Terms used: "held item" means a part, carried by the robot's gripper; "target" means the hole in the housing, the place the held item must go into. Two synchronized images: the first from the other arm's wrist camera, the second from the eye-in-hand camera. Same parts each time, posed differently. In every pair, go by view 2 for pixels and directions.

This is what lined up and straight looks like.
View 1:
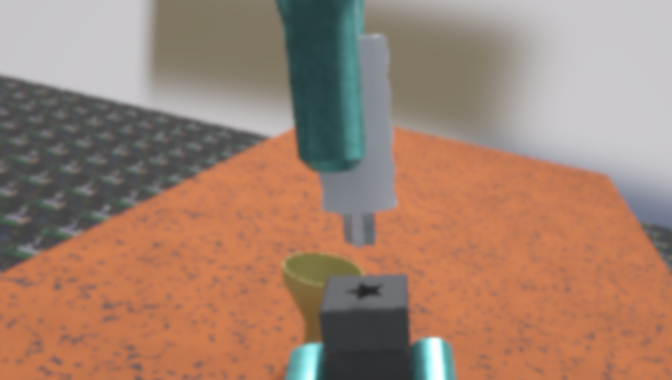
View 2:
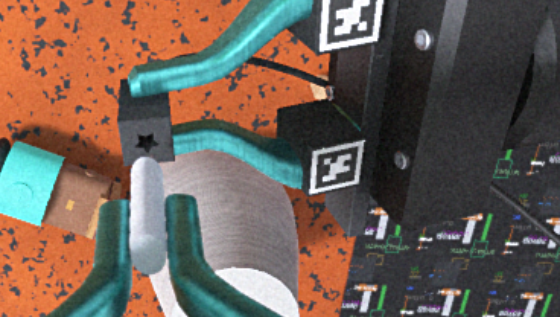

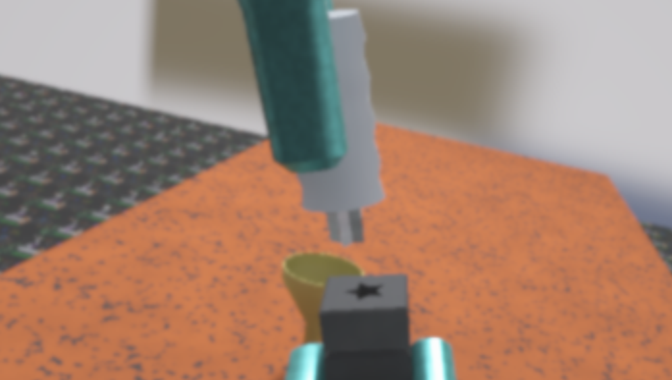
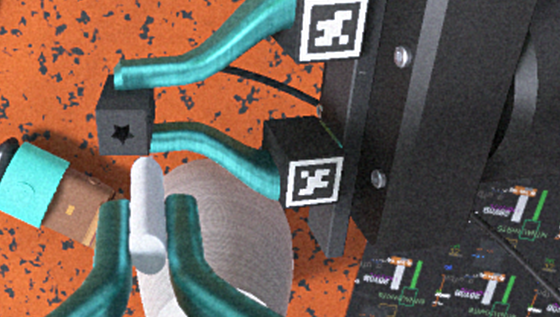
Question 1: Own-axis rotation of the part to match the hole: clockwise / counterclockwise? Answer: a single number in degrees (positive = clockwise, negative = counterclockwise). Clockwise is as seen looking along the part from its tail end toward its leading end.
3
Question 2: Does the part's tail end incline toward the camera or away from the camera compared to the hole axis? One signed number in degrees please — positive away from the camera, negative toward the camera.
2
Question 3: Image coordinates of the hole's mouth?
(122, 133)

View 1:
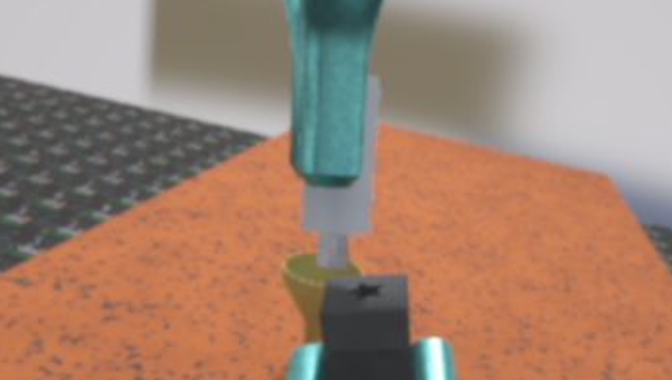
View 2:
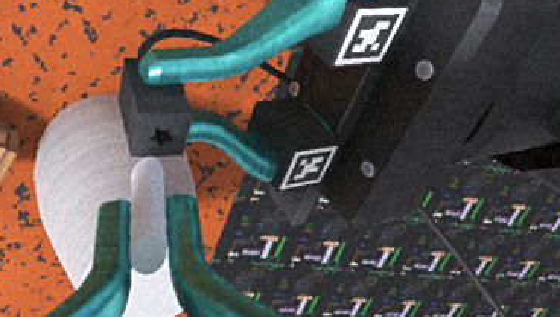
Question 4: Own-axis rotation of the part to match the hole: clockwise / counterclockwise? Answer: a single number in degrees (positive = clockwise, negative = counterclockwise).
1
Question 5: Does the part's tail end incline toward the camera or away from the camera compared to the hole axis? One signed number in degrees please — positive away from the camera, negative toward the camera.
-11
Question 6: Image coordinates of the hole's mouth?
(162, 136)

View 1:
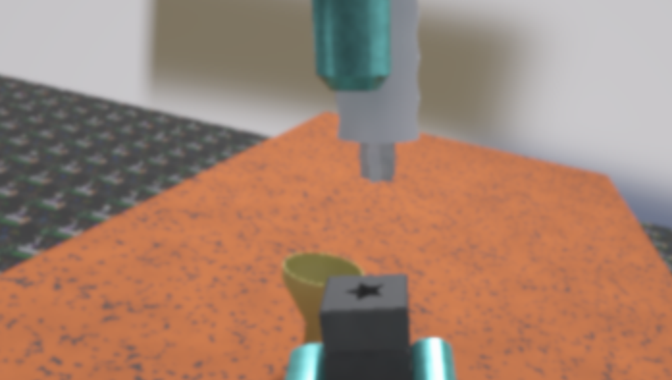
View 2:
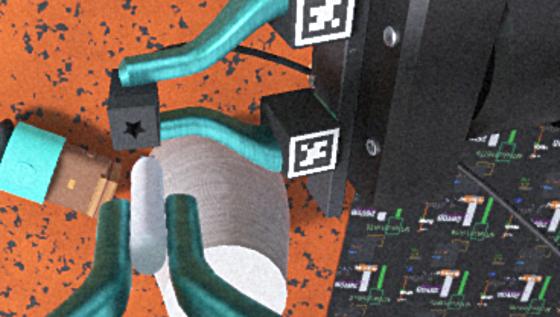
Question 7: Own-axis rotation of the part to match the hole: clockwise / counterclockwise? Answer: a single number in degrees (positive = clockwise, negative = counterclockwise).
-7
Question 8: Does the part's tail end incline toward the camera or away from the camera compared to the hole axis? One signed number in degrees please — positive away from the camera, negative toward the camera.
-2
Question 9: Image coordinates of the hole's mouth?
(134, 129)

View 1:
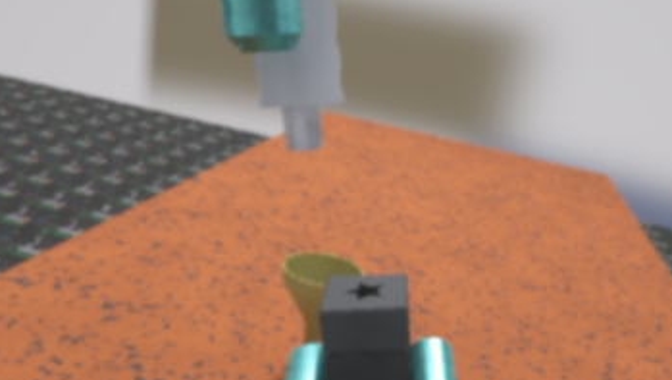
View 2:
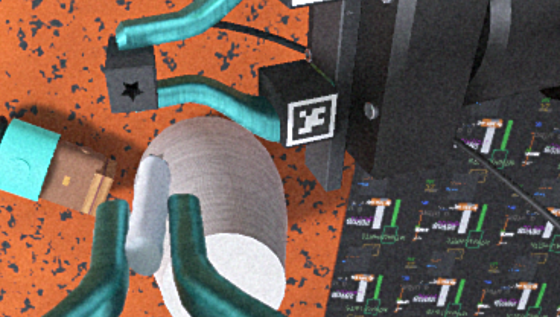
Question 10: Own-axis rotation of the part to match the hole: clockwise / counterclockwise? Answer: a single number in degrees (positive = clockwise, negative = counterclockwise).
0
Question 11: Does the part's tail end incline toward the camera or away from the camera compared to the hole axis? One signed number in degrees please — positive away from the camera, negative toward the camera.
1
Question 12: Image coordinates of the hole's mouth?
(132, 90)
